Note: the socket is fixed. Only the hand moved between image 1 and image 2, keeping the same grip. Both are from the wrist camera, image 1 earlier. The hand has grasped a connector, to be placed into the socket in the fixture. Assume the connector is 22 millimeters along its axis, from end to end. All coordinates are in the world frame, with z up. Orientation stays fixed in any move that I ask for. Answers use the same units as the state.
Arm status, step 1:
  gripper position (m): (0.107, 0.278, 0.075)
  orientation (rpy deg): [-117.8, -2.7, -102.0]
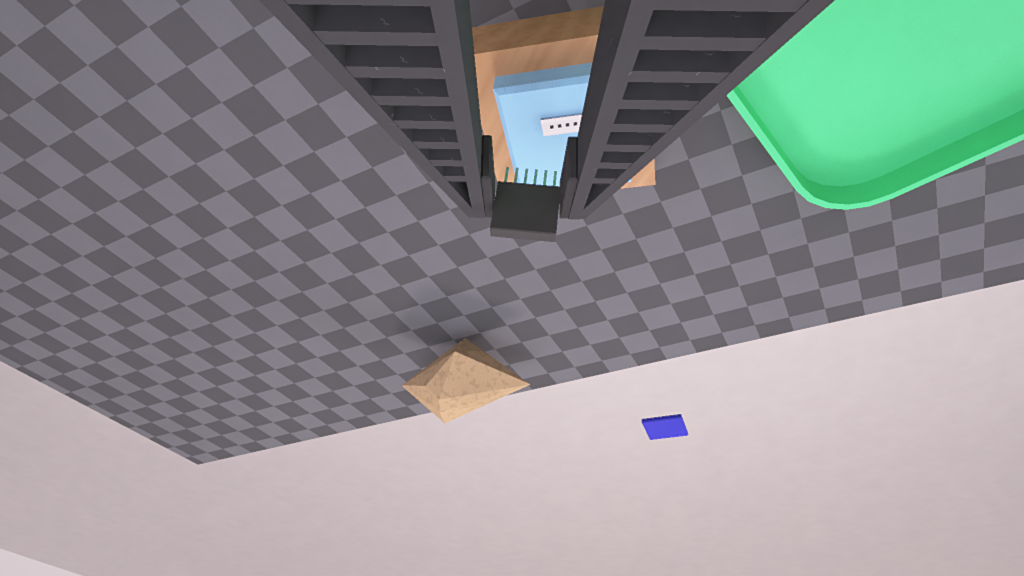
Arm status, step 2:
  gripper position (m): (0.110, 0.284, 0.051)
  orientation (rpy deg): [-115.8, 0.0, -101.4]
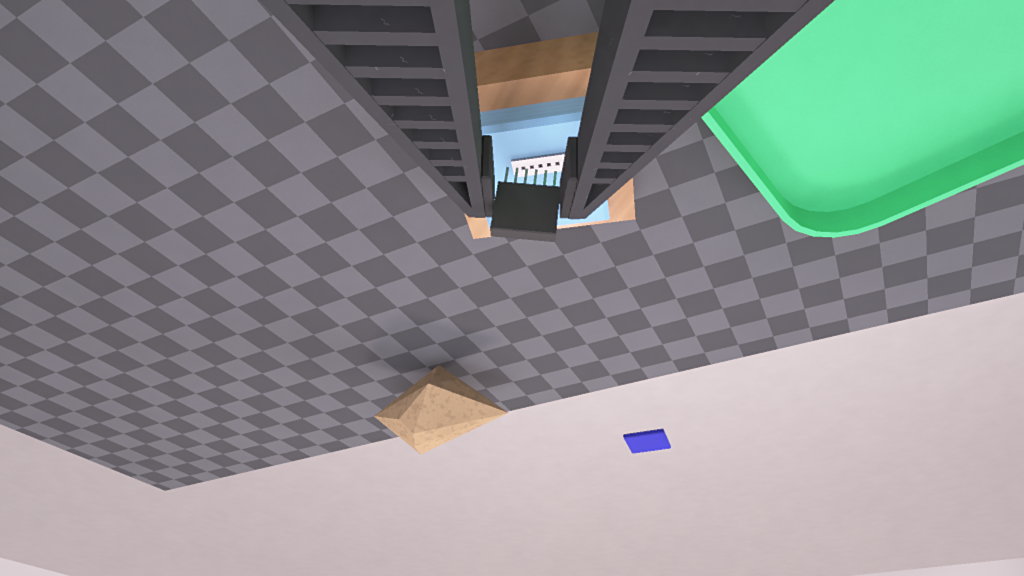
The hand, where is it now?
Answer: (0.110, 0.284, 0.051)

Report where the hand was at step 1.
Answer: (0.107, 0.278, 0.075)

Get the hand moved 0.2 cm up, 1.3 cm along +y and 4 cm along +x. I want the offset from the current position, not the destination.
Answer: (0.040, 0.013, 0.002)
